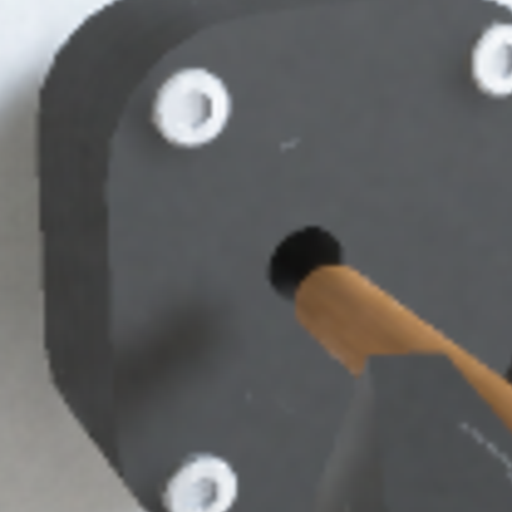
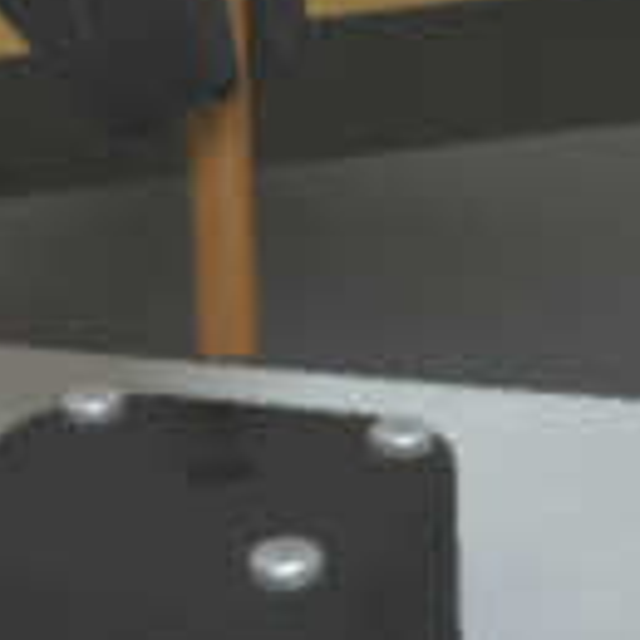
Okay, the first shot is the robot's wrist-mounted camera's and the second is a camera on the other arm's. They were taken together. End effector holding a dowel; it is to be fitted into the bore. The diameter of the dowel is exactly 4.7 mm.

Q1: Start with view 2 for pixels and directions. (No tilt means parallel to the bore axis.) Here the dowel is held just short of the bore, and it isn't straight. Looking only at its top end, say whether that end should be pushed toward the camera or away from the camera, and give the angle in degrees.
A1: Toward the camera, 4°
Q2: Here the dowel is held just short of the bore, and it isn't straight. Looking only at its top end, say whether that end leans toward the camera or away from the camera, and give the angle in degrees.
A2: Away from the camera, 4°
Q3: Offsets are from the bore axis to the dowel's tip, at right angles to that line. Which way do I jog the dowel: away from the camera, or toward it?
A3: toward
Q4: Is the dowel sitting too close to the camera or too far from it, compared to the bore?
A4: Too far
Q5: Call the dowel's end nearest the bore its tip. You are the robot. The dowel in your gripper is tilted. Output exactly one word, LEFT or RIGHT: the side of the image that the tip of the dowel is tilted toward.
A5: LEFT
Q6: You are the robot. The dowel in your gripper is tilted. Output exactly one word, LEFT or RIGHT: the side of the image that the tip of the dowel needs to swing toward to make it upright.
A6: RIGHT
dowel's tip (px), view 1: (330, 300)
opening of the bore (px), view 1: (306, 265)
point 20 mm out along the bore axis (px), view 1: (448, 355)
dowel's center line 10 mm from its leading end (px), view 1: (391, 350)
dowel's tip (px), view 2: (227, 348)
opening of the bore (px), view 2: (215, 470)
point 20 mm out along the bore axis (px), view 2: (194, 222)
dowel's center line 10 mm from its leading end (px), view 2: (222, 221)
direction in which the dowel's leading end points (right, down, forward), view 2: [0.07, 0.98, 0.20]
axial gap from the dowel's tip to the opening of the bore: 9.2 mm
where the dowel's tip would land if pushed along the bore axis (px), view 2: (235, 459)
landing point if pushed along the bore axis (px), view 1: (273, 262)
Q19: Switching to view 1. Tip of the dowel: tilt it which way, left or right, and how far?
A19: 5° to the left
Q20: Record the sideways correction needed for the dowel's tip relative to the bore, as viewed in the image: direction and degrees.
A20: Left, 5°
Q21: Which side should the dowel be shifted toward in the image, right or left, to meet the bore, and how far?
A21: Right, 2.4 mm
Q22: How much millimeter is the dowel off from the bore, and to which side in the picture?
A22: 2.4 mm to the left
